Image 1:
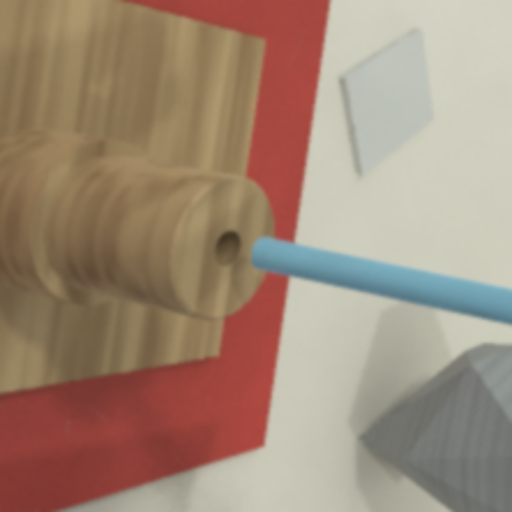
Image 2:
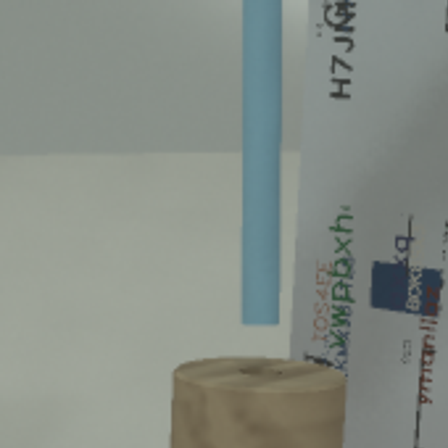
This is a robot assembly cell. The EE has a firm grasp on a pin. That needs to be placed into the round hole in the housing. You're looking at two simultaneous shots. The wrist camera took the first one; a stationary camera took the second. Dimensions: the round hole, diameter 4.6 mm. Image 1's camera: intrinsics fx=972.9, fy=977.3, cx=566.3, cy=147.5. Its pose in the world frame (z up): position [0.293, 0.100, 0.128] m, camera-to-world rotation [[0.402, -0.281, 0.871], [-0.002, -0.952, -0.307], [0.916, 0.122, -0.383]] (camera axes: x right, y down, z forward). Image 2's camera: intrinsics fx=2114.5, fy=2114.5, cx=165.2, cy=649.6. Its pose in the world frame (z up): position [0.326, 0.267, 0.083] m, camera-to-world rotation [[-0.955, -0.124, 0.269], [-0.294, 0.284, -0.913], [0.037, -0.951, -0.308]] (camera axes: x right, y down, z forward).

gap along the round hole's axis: 5.1 mm
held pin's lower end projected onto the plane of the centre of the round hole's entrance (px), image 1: (229, 246)
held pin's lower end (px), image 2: (260, 323)
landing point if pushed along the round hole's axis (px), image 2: (258, 372)

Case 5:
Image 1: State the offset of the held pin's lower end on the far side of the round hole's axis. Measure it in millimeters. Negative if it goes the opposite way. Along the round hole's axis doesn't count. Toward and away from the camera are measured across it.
0.1
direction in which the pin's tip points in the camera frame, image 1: [-0.94, -0.14, 0.32]
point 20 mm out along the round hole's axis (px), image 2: (270, 180)
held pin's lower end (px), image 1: (261, 253)
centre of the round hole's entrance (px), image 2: (260, 372)
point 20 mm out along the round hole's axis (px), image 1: (358, 275)

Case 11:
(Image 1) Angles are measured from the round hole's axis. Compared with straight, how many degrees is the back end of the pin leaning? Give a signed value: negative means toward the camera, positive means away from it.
+4°

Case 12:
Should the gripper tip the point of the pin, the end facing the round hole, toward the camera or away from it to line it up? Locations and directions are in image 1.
Away from it
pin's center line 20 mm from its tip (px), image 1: (401, 283)
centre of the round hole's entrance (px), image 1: (228, 248)
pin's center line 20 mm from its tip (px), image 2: (261, 128)
